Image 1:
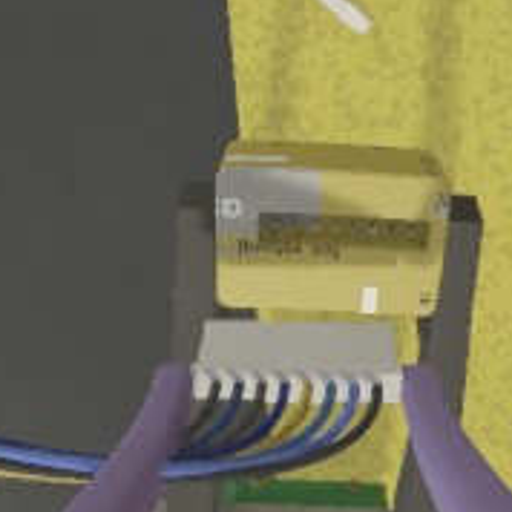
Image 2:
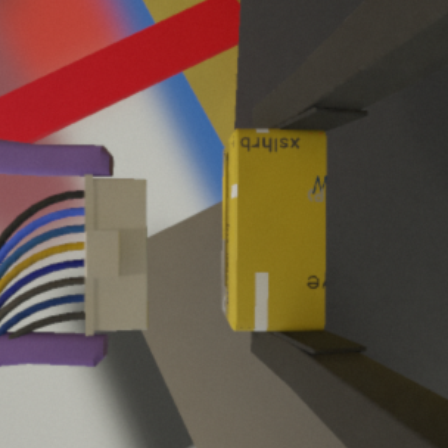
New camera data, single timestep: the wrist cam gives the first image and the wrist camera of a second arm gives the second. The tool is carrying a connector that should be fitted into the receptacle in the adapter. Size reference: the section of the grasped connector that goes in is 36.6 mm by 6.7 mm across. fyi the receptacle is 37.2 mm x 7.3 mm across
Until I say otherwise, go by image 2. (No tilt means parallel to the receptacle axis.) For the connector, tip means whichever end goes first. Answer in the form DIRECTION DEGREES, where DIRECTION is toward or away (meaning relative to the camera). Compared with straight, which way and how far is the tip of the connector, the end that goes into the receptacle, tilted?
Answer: away 10

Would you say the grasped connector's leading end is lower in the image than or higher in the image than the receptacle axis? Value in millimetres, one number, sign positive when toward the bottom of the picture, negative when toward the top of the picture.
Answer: 9.0

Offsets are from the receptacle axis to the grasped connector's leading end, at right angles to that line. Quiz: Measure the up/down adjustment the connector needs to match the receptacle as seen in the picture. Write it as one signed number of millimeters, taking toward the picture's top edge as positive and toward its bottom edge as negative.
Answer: +9.0 mm

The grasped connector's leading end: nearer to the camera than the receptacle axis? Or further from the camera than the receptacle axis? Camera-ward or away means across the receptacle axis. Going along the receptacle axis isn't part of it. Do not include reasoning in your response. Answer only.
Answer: nearer

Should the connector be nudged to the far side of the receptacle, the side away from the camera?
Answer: Yes

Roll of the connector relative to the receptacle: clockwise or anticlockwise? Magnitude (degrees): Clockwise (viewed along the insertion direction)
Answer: anticlockwise, 2°
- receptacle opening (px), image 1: [344, 231]
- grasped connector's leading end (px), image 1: [299, 334]
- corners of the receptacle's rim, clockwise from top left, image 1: [257, 211], [432, 221], [428, 252], [257, 243]
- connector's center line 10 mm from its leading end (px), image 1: [297, 368]
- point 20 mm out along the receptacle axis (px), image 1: [349, 270]
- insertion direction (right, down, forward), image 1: [0.01, -0.54, 0.84]
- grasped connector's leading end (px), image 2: [145, 253]
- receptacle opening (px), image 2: [226, 219]
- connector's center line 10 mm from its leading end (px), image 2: [105, 253]
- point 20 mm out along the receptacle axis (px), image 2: [154, 219]
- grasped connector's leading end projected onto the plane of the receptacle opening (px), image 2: [231, 254]
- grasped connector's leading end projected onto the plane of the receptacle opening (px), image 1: [300, 287]
